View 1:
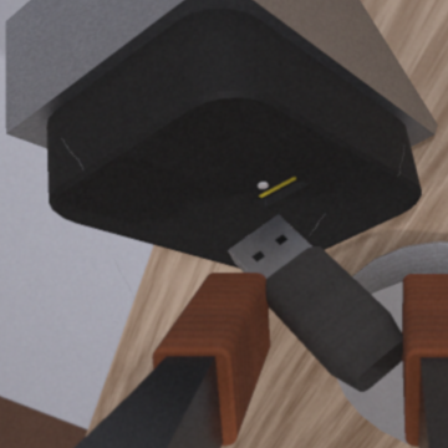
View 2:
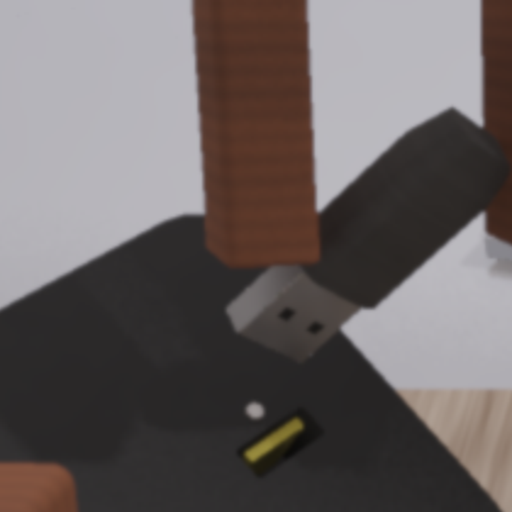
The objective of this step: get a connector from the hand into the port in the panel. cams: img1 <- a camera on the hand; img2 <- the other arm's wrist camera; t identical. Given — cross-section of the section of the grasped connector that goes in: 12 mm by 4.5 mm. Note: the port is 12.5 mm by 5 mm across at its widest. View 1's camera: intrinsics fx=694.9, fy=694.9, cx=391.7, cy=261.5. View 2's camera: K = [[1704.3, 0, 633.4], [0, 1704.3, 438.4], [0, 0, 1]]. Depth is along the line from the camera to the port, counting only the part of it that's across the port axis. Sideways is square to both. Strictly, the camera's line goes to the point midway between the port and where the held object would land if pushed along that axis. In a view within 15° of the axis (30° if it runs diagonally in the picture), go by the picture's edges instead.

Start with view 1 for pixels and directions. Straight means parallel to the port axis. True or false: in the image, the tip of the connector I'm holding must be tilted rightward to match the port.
True
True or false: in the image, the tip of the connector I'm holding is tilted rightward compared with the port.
False
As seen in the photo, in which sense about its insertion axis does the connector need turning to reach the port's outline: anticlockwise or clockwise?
anticlockwise
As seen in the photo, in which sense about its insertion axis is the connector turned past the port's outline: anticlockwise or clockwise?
clockwise
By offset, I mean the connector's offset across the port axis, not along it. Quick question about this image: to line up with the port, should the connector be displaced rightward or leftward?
It should be displaced rightward.
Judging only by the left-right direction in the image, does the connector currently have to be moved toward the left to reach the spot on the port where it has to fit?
No
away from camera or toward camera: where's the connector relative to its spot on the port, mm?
toward camera, 7.5 mm
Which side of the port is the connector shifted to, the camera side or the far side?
The camera side, 7.5 mm.
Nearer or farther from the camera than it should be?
nearer
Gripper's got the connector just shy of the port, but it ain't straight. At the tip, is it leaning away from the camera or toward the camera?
Away
